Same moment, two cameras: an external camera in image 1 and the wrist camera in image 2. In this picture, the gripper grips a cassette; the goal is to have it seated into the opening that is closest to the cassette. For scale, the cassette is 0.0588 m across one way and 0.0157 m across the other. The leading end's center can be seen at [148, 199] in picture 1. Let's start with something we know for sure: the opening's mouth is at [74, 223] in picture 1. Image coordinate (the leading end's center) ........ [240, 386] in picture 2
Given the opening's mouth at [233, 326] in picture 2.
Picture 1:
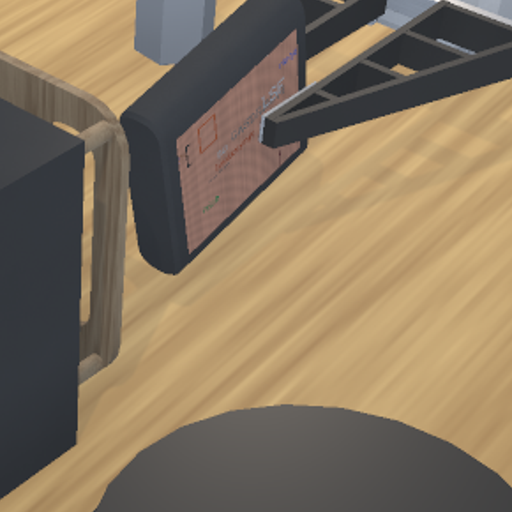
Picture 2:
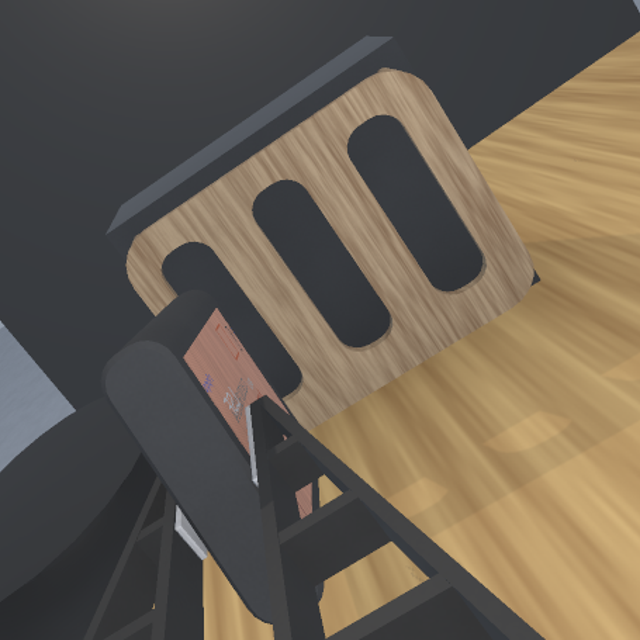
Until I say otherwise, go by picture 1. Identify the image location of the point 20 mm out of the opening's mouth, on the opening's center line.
[125, 192]
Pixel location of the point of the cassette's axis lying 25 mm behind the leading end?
[206, 144]
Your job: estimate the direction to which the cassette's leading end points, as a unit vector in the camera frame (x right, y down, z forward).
[-0.68, 0.65, -0.33]
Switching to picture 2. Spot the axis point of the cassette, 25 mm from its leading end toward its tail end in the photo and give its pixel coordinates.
[230, 418]
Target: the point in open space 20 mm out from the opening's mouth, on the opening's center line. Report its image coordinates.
[235, 356]
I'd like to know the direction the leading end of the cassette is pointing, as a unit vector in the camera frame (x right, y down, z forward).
[0.12, -0.06, 0.99]
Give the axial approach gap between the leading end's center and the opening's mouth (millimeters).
27
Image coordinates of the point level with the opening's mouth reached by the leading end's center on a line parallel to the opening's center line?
[237, 342]
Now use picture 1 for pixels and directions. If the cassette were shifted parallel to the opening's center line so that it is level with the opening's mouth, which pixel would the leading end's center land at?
[80, 242]
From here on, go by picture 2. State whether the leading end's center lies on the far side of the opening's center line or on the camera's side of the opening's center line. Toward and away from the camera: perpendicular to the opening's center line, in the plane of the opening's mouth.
far side
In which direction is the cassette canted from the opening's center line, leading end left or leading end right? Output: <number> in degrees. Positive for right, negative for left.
+6.4
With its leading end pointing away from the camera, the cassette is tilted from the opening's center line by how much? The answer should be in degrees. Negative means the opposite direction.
+12.3
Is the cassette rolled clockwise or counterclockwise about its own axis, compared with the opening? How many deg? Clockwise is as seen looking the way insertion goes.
0.5° counterclockwise
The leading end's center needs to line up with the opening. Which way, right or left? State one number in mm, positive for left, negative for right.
+1
